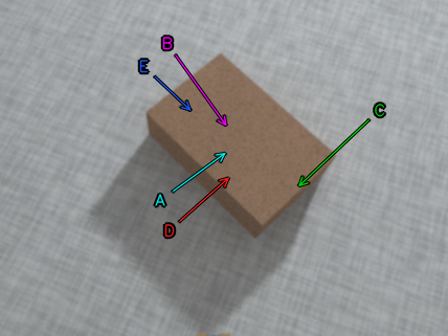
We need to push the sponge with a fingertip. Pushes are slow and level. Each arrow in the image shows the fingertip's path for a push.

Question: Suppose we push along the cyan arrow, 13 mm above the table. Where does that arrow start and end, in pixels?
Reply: From [172, 191] to [224, 153]

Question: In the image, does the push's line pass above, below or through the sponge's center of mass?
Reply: Through it

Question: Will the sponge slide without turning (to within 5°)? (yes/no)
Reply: yes
